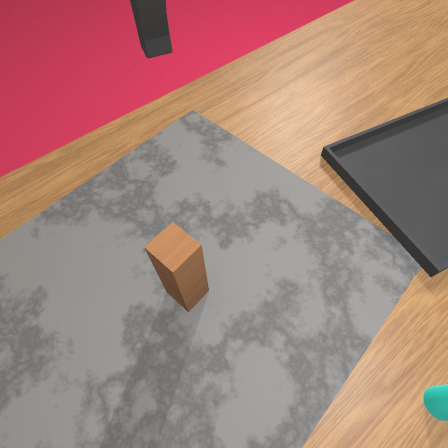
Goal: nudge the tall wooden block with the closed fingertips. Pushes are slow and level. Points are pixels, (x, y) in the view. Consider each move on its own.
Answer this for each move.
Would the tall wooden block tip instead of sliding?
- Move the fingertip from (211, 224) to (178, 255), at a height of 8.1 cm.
Yes
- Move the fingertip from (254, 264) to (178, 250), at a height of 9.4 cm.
Yes
